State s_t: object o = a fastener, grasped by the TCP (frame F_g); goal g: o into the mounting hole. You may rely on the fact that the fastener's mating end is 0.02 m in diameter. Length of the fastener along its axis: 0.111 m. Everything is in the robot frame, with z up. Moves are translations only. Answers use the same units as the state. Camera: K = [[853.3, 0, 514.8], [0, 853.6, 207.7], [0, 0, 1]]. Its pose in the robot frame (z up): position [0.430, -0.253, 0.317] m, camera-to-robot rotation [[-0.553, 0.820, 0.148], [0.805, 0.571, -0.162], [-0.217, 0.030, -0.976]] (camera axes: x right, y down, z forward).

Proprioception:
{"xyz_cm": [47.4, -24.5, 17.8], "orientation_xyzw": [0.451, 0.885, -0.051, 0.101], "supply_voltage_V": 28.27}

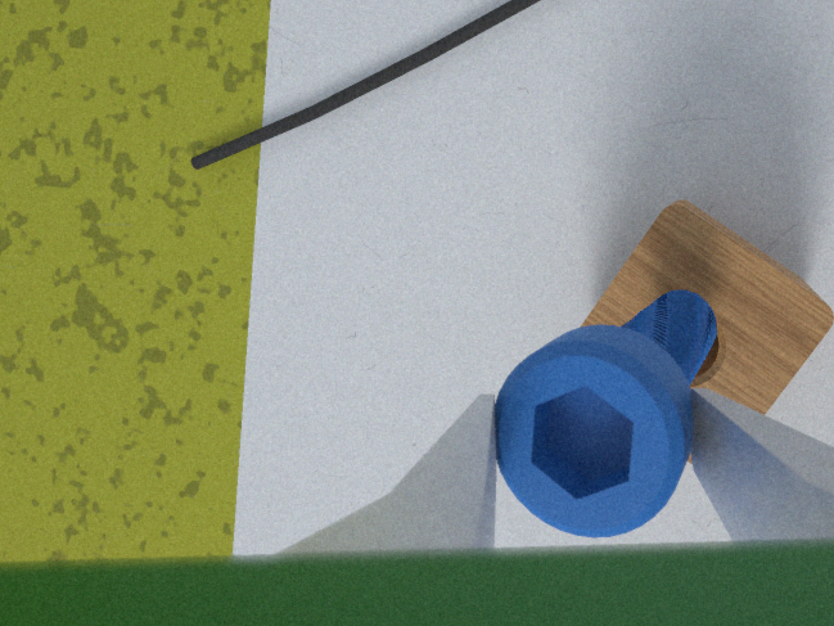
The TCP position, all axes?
[47.4, -24.5, 17.8]
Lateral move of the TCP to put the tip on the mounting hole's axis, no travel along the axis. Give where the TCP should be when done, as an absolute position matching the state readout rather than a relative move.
[48.0, -24.1, 17.8]
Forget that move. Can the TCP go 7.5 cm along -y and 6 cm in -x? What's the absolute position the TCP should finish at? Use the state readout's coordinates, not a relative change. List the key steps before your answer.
Now at [47.4, -24.5, 17.8]
Move by [-6.0, -7.5, 0.0]
x: 47.4 - 6.0 = 41.4
y: -24.5 - 7.5 = -32.0
z: 17.8 + 0.0 = 17.8
So: [41.4, -32.0, 17.8]
